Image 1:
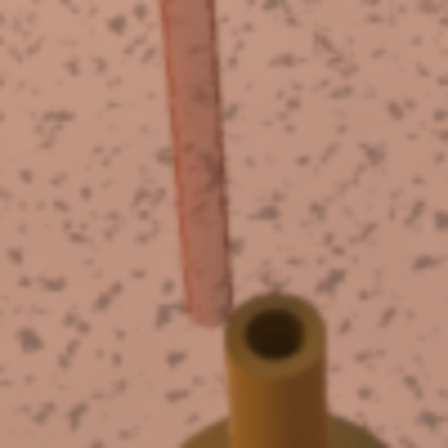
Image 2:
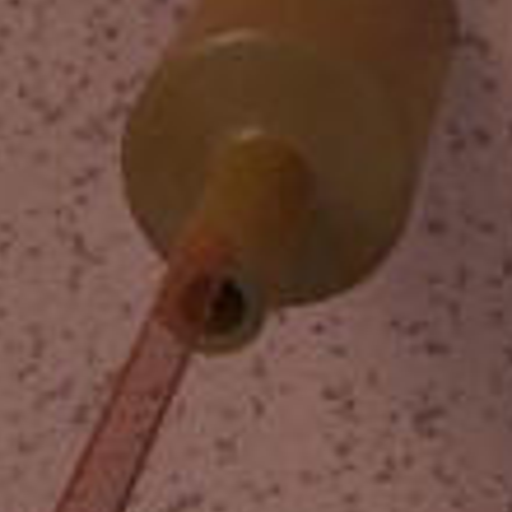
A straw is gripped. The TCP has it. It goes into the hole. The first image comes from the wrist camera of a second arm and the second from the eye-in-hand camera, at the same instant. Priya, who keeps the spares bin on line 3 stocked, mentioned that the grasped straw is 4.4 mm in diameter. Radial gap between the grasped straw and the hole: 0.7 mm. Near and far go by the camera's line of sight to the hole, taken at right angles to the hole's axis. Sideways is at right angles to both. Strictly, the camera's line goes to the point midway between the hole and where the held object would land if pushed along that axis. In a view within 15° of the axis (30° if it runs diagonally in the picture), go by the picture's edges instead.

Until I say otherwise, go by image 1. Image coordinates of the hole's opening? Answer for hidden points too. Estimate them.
(275, 334)
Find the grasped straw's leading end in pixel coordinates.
(209, 308)
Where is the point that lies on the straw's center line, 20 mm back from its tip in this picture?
(200, 177)
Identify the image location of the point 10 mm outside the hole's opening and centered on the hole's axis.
(272, 272)
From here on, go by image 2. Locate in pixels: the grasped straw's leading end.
(208, 249)
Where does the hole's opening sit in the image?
(212, 305)
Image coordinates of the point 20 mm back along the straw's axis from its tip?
(167, 340)
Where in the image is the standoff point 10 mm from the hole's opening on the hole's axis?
(193, 350)
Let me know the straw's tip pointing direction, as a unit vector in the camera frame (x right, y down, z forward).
[-0.01, -0.44, 0.90]
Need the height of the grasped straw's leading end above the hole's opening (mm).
2.3
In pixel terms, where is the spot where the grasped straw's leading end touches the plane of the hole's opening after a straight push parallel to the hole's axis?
(212, 239)
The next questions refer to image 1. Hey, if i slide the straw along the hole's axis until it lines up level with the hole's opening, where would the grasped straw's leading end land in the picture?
(210, 322)
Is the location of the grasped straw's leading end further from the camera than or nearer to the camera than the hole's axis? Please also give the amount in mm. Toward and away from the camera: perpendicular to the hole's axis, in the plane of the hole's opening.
1.7 mm further
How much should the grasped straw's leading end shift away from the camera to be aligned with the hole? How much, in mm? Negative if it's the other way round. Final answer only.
-1.7
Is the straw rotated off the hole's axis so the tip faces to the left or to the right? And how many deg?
0 deg
